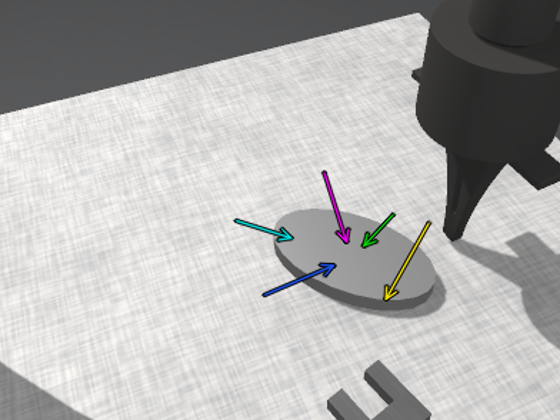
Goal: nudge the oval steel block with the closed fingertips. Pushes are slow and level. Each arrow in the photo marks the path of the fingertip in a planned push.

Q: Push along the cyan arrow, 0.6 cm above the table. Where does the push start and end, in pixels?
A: From [236, 220] to [291, 237]

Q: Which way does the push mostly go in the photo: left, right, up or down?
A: right

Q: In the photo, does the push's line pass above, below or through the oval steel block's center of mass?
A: Through it

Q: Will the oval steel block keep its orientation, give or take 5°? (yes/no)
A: yes
